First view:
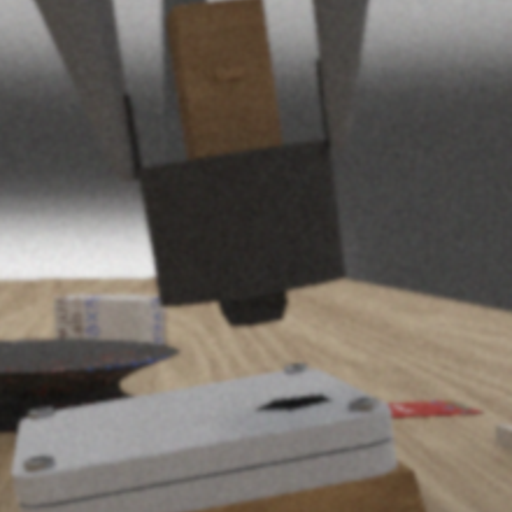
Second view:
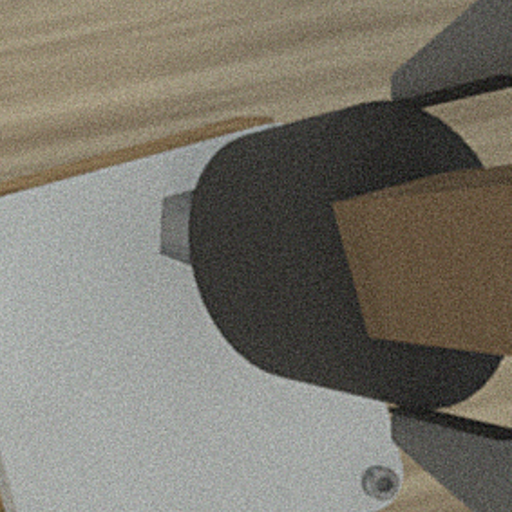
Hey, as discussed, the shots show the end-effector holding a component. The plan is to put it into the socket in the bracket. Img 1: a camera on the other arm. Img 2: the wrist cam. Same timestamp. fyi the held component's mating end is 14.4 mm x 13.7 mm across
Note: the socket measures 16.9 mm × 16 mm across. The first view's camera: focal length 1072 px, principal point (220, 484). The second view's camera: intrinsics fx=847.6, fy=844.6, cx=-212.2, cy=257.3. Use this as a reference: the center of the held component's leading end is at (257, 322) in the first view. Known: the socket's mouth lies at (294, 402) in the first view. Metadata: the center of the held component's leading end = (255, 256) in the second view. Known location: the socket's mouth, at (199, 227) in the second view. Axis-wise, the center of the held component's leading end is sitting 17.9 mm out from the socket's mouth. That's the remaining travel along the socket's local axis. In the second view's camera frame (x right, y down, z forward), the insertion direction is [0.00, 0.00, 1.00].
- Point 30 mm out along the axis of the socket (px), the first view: (275, 260)
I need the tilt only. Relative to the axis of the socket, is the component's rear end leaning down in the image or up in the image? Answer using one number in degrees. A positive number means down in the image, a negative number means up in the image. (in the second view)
0
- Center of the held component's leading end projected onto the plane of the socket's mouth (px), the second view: (202, 256)
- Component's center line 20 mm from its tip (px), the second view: (334, 255)
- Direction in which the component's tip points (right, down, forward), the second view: [0.00, 0.00, 1.00]
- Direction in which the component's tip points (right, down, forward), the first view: [0.15, 0.96, 0.24]
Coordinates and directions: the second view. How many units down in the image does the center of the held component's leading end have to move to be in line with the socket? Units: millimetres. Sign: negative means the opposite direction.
-5
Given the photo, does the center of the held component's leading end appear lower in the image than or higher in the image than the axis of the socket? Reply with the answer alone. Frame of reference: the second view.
Lower
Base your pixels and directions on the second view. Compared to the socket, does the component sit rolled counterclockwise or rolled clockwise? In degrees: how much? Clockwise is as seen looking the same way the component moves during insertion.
0°
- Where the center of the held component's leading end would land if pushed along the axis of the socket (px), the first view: (269, 406)
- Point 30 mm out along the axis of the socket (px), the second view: (297, 220)
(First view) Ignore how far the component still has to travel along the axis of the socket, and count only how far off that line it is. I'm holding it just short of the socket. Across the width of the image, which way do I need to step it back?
To the right.
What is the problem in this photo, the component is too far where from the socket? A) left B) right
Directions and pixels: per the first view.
A
